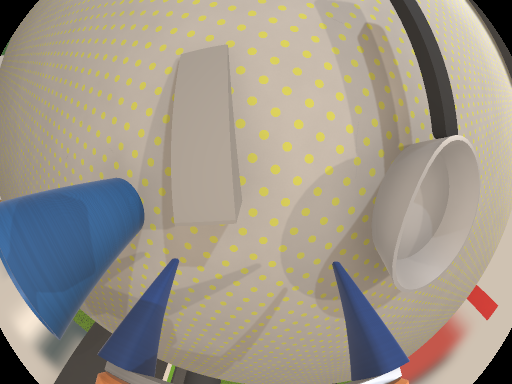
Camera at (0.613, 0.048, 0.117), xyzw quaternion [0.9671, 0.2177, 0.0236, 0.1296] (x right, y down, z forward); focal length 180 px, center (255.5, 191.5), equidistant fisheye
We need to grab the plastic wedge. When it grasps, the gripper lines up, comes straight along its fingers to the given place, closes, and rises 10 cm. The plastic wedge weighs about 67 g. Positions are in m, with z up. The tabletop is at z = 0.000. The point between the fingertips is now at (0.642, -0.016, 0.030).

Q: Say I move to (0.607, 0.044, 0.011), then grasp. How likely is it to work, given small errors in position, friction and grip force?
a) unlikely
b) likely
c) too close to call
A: b
